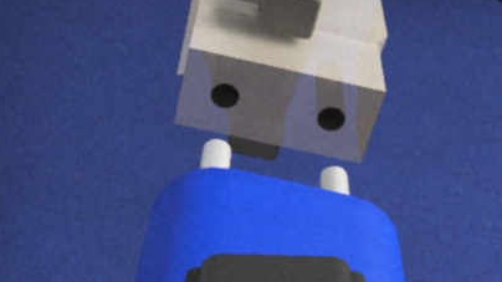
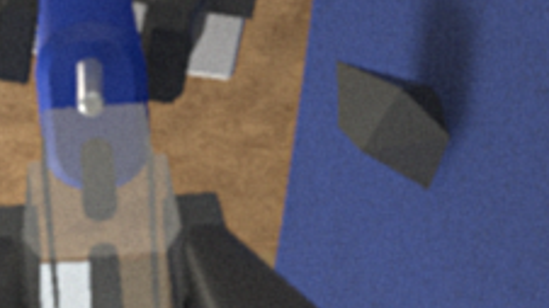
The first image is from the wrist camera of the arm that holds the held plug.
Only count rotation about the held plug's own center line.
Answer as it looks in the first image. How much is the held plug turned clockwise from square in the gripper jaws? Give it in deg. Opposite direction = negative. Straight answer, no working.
14
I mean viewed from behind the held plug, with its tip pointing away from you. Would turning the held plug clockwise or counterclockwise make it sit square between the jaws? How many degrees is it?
Counterclockwise, 14°
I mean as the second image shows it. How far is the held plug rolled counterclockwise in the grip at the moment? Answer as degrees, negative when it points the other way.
14
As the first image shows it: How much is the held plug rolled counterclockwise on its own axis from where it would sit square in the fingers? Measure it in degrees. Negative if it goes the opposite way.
-14
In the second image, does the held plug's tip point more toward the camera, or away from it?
Toward
